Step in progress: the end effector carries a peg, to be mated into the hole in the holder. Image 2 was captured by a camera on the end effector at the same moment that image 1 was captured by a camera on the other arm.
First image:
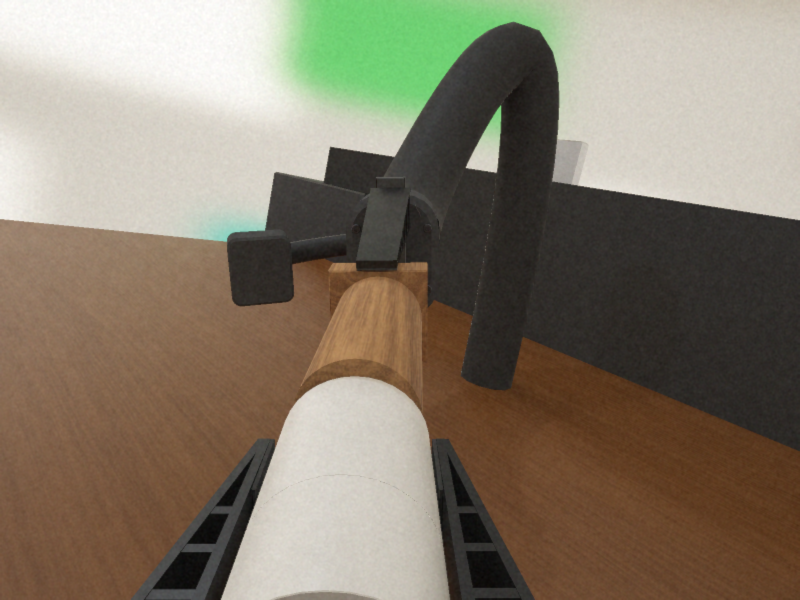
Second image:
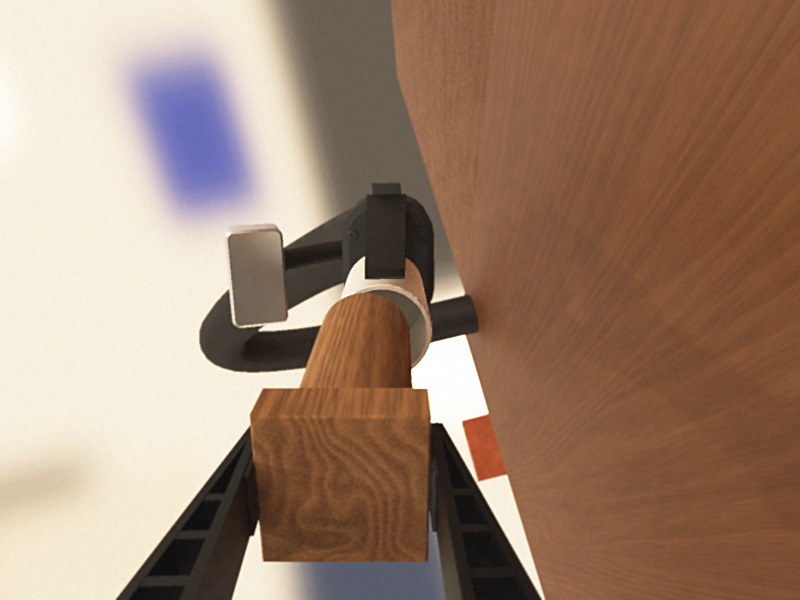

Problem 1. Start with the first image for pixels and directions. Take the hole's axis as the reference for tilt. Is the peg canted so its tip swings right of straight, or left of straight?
Left
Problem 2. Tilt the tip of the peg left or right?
Right
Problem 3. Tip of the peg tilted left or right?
Left
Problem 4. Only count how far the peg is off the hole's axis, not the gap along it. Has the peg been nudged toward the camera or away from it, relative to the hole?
Toward it
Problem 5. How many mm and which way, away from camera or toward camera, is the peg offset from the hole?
5.9 mm toward the camera.
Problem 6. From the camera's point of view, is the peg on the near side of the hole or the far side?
The near side.
